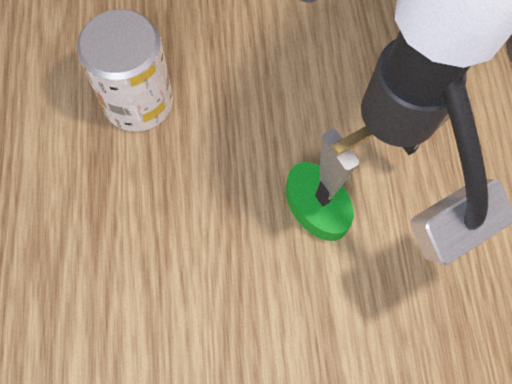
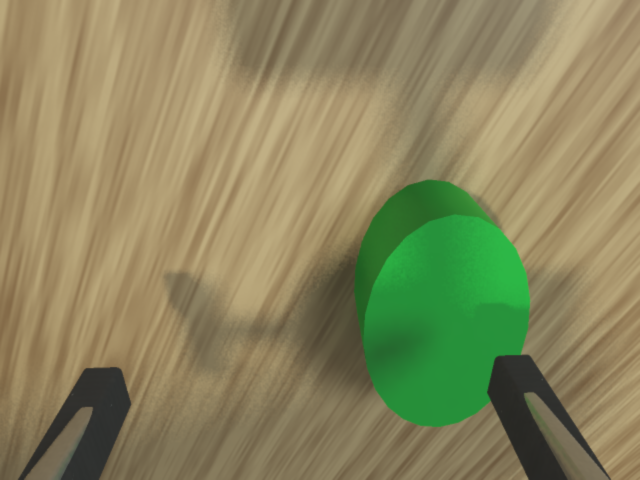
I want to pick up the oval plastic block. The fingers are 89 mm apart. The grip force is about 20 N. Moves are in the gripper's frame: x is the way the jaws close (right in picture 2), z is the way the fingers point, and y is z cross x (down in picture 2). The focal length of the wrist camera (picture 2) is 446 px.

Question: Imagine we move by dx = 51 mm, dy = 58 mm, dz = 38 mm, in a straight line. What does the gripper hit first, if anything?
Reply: Nothing

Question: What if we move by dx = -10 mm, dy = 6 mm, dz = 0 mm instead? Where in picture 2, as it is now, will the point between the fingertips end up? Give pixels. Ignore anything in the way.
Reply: (272, 400)
